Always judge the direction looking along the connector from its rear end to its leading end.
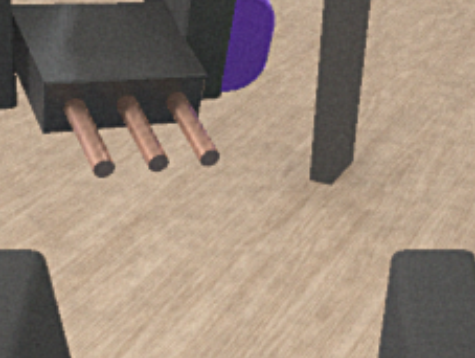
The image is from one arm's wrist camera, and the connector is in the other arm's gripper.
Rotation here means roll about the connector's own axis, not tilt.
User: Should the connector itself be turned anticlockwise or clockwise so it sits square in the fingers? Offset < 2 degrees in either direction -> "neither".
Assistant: clockwise
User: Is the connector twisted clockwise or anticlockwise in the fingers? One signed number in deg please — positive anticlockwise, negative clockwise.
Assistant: 4
